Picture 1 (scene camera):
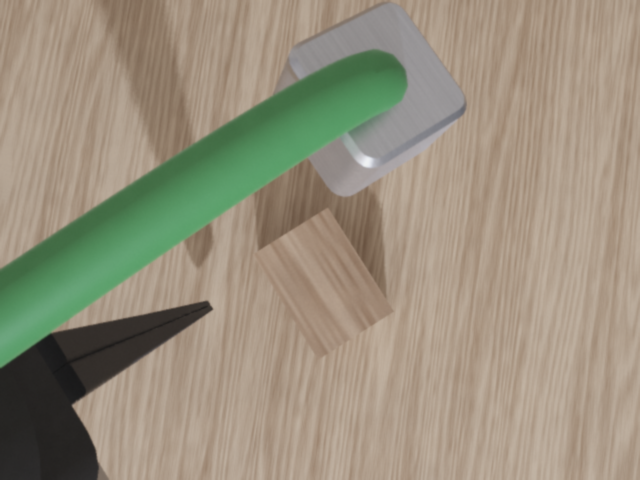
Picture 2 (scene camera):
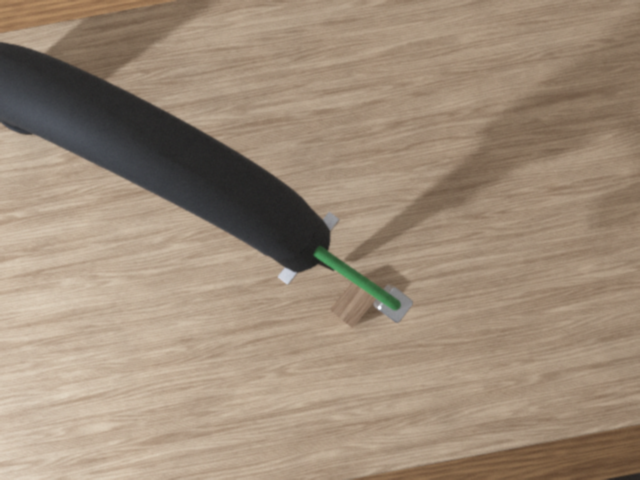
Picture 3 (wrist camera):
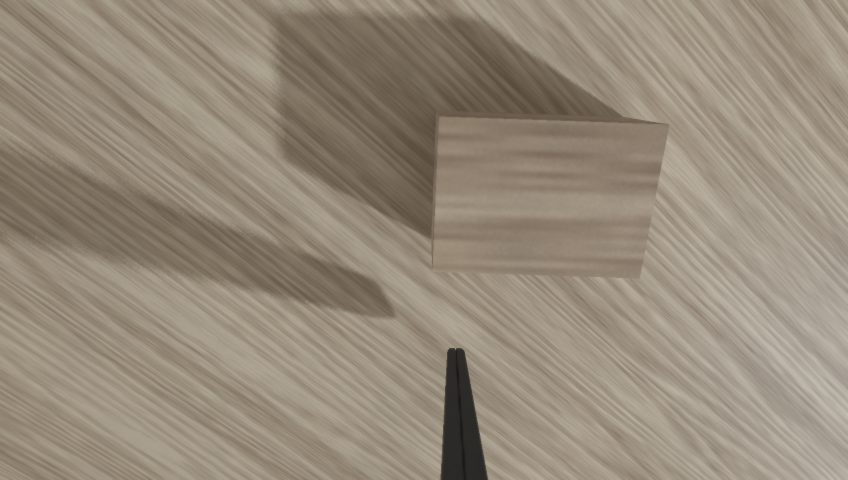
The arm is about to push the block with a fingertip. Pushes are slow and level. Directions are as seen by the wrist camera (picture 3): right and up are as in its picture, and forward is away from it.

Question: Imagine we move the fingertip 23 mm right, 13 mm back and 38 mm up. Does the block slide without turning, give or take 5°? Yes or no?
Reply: No
